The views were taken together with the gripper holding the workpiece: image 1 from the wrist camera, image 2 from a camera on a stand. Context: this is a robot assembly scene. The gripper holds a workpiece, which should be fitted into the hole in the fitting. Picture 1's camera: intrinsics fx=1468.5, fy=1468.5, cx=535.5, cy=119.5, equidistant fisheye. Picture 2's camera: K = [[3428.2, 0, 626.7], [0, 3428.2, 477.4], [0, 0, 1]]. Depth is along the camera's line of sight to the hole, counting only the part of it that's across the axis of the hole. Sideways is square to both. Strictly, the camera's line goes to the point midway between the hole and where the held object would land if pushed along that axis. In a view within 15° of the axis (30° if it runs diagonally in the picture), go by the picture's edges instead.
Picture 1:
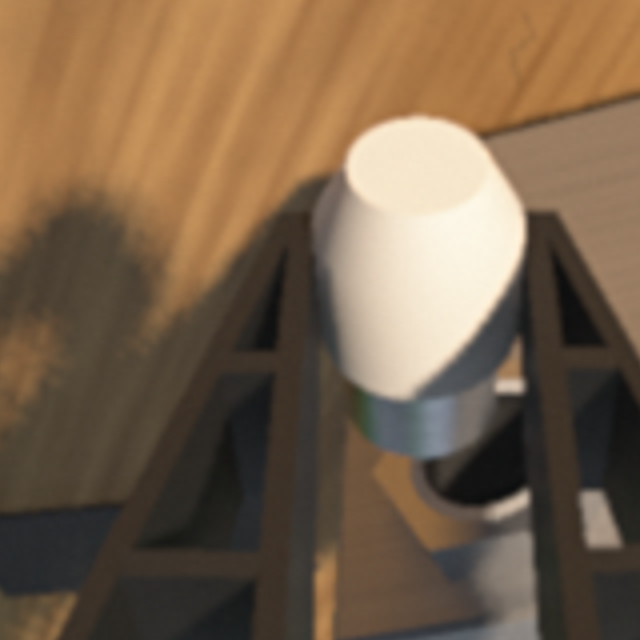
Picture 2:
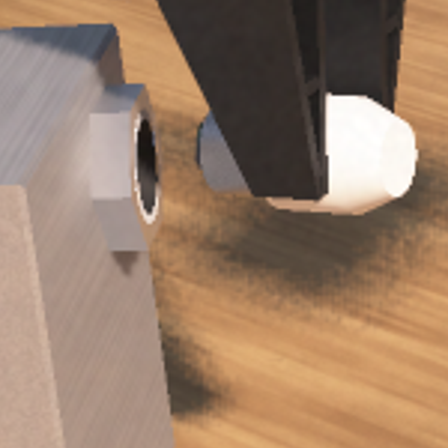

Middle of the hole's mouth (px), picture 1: (490, 448)
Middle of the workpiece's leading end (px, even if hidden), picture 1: (421, 410)
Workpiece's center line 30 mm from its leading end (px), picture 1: (418, 206)
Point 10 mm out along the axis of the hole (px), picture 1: (459, 393)
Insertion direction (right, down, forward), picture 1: [0.30, 0.73, 0.61]
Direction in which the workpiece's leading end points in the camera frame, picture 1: [-0.05, 0.75, 0.66]
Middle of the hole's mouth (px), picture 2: (146, 166)
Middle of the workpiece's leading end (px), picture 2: (212, 146)
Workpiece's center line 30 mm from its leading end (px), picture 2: (370, 156)
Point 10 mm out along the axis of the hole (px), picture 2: (206, 164)
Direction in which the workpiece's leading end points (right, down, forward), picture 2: [-0.91, -0.10, 0.40]
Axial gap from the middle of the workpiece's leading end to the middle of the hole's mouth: 11 mm
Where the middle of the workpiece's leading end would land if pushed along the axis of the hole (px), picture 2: (149, 148)
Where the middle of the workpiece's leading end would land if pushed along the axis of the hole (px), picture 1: (455, 467)
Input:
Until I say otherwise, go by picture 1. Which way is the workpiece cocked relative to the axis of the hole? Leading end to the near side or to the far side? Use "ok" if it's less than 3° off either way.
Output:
Far side
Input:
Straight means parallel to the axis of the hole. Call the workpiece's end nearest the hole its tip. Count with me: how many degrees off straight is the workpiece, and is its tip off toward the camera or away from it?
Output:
10.0 degrees, away from the camera.
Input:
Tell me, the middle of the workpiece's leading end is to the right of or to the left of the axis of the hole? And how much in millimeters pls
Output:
Left, 4 mm
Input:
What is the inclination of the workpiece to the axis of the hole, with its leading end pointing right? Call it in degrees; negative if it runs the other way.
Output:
-17.9
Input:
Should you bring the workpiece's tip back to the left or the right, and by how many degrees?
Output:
The right, 17.9°
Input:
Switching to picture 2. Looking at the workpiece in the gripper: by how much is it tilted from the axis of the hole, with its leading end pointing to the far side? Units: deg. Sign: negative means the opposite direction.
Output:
19.7
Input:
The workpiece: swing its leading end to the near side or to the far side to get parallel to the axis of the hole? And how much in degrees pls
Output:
Near side, 19.7°
